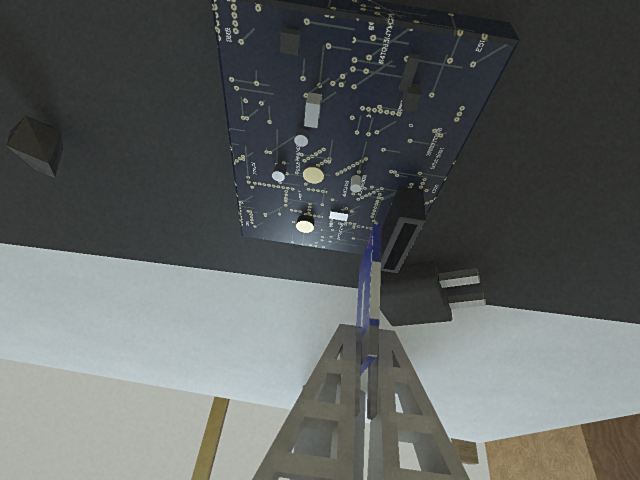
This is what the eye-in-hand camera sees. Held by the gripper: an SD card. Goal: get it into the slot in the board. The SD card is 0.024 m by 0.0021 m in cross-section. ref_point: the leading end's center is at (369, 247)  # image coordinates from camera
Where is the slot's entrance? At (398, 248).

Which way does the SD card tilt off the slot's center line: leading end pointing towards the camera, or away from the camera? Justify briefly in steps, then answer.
If it were straight, the SD card would be seen about 53° from end-on
It's seen about 60° from end-on
Its rear end leans 60 - 53 = 7° away from the camera, so its leading end points towards the camera
Answer: Towards
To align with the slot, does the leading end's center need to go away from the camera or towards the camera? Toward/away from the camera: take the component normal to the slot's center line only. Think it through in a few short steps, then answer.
Leading end at (369, 247), slot at (398, 248)
Gap along the axis ≈ 12.1 mm
Pushed straight in, it lands at (370, 215)
Its miss has a component of 33.2 px towards the camera
Scale that way ≈ 2.0 px/mm
Offset = 33.2 / 2.0 = 16.6 mm
Answer: Away
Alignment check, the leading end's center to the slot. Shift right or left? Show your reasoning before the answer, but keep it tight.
Leading end at (369, 247), slot at (398, 248)
Gap along the axis ≈ 12.1 mm
Pushed straight in, it lands at (370, 215)
Its miss has a component of 28.1 px left
Scale that way ≈ 3.21 px/mm
Offset = 28.1 / 3.21 = 8.8 mm
Answer: Right
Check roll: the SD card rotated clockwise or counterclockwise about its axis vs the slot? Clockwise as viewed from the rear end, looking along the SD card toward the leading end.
Counterclockwise
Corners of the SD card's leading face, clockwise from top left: (373, 223), (381, 224), (366, 267), (359, 266)
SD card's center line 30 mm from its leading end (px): (364, 357)
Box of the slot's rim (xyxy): [382, 222, 417, 270]
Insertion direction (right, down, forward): [0.11, -0.79, 0.61]
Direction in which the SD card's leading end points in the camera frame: [0.11, -0.85, 0.51]
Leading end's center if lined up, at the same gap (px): (399, 279)
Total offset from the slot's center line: 18.8 mm
